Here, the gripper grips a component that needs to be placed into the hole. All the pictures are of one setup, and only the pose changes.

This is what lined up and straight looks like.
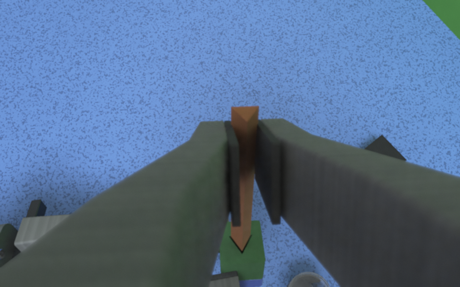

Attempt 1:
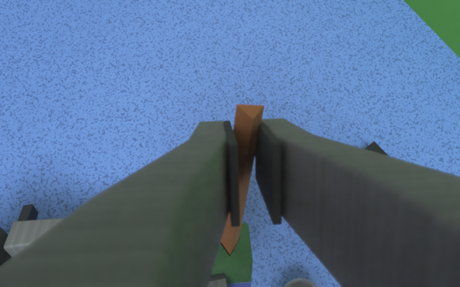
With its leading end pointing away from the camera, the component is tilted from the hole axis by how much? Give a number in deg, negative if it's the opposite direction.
0

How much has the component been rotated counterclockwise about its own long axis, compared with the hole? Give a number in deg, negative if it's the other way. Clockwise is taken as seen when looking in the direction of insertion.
0

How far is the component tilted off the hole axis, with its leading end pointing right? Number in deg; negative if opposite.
-6

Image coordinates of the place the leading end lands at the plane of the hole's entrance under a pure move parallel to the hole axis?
(229, 247)

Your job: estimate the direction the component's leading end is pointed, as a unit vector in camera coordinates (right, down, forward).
[-0.09, 0.75, 0.66]
